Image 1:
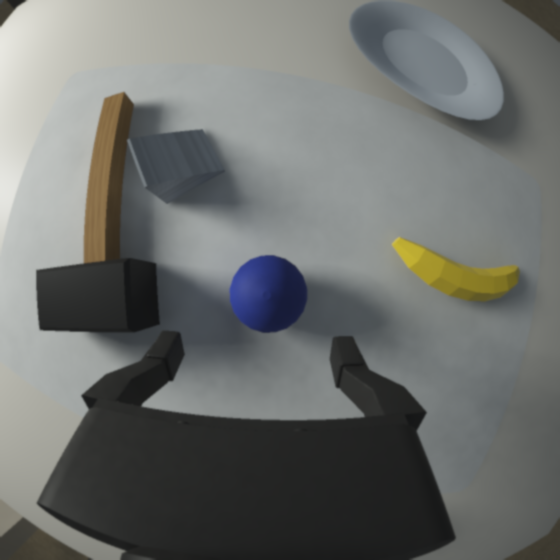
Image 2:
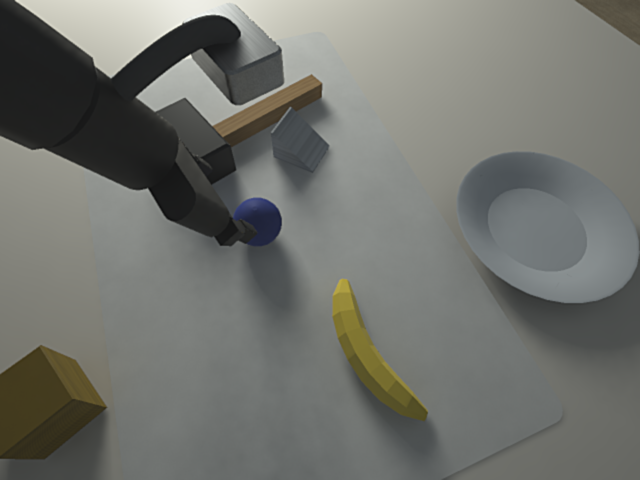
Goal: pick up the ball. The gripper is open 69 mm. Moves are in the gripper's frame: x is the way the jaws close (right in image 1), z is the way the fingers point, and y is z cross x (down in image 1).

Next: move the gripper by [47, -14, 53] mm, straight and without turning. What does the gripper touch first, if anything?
The ball

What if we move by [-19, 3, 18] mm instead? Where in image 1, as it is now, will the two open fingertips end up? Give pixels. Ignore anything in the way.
[161, 326] and [287, 331]

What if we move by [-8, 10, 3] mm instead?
[172, 354] and [310, 360]
